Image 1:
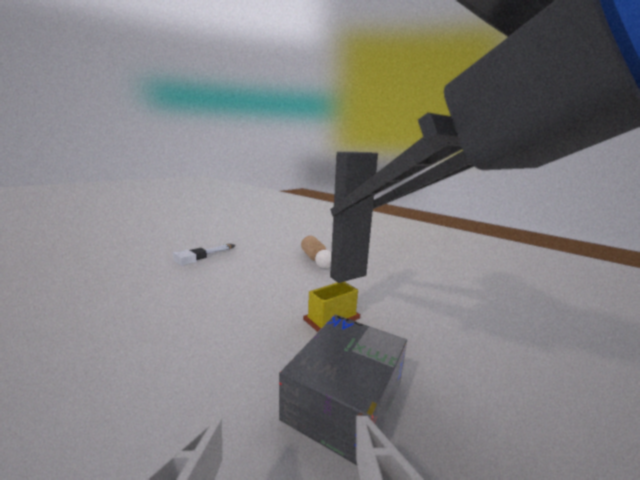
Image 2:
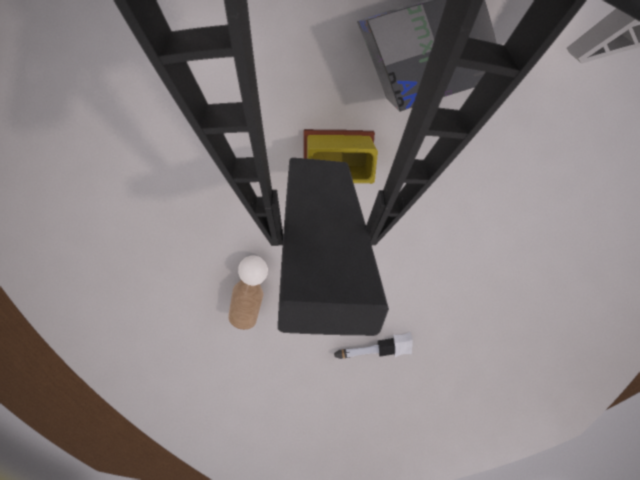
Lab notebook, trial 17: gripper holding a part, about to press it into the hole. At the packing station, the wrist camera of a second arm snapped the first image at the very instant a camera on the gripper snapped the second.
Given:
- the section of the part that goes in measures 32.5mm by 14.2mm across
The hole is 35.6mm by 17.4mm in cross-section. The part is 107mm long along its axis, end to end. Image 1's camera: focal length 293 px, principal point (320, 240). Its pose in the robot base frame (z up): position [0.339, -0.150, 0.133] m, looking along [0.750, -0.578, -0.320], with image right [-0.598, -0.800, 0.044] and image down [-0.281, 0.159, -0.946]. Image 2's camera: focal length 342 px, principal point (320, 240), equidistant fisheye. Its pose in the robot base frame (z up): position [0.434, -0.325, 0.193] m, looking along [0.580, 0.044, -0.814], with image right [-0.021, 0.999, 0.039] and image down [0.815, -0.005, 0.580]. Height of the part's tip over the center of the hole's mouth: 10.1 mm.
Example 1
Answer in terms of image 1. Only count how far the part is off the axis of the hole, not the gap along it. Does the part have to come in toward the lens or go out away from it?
in
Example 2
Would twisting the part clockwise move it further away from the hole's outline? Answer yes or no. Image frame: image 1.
Yes
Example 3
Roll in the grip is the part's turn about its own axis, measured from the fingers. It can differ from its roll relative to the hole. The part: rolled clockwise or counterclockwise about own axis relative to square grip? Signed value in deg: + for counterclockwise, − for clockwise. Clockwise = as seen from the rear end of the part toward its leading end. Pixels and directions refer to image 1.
-6
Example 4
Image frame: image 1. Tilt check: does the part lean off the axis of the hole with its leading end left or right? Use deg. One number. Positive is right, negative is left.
0
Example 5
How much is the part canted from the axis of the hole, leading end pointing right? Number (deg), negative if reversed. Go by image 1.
0
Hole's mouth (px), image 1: (333, 290)
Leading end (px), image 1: (348, 276)
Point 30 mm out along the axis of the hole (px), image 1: (336, 258)
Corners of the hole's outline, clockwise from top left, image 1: (311, 291), (342, 281), (355, 289), (323, 300)
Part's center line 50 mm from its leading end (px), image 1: (352, 223)
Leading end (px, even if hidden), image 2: (317, 170)
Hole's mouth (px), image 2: (342, 166)
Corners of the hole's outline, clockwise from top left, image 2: (312, 152), (373, 153), (371, 180), (311, 179)
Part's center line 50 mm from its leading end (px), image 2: (322, 218)
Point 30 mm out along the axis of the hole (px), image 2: (348, 189)
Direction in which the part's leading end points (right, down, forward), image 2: [-0.05, -0.58, 0.81]
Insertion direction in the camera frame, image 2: [-0.04, -0.58, 0.81]
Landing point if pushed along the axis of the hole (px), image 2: (317, 163)
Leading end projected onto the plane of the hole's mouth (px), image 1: (347, 286)
